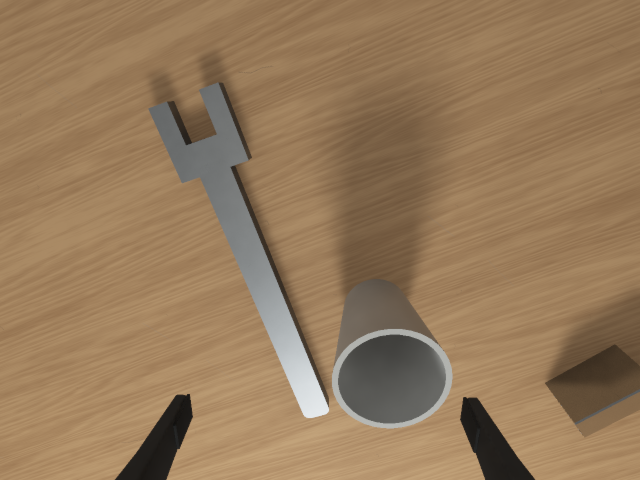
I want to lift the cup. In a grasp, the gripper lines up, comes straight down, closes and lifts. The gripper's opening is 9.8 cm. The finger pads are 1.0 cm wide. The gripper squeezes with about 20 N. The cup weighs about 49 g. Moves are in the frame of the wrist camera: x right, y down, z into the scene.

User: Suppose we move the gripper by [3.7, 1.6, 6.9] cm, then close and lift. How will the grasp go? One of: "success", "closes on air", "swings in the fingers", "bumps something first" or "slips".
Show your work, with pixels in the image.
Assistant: Open fingertips: [302, 382] and [487, 384]
Their height above the table: 9.0 cm
Way in: clear.
Between the pads: nothing. They close 0.8 cm short of it.
Answer: closes on air
